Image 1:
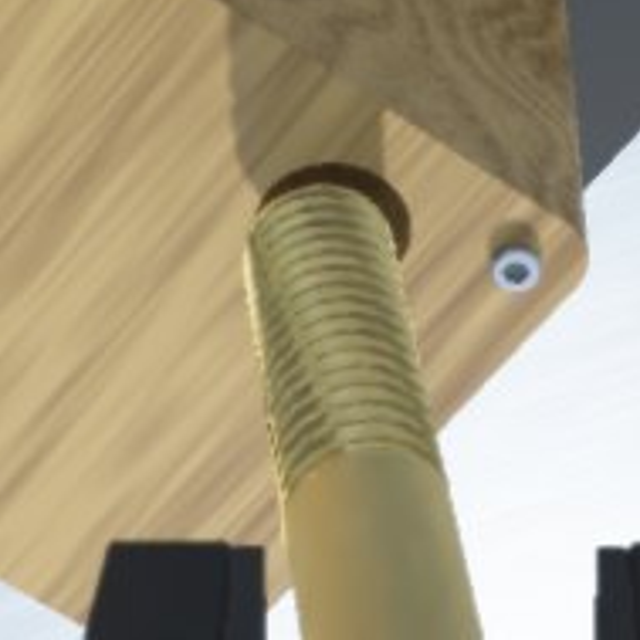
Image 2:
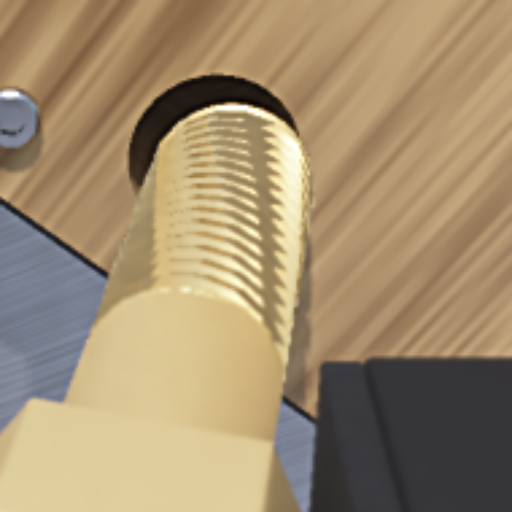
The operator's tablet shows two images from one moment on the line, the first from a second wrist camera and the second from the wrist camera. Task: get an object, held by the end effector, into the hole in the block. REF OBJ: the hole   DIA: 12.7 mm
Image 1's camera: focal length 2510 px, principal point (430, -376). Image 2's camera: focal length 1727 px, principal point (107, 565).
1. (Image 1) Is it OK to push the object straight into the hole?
Not yet. Swing the object's tail end 9.0° to the left, pivoting on its leading end. Shift the object 1.2 mm to the right. Then push it straight in.
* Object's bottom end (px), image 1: (316, 243)
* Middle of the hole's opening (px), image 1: (332, 229)
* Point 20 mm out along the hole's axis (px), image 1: (322, 396)
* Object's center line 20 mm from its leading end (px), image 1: (348, 411)
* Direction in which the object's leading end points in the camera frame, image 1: [-0.16, -0.38, 0.91]
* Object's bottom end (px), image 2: (233, 181)
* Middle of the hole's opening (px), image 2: (214, 160)
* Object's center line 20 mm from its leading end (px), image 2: (201, 300)
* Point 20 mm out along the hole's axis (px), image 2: (231, 274)
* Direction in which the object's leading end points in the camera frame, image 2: [0.16, -0.55, 0.82]
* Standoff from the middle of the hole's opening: 2.7 mm
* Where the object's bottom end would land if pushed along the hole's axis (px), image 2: (231, 167)
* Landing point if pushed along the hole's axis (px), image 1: (317, 223)
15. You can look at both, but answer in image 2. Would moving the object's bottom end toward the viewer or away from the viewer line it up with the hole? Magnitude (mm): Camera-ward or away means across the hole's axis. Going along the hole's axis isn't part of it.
0.8 mm toward
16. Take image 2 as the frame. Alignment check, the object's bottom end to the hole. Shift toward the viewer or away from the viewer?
Toward
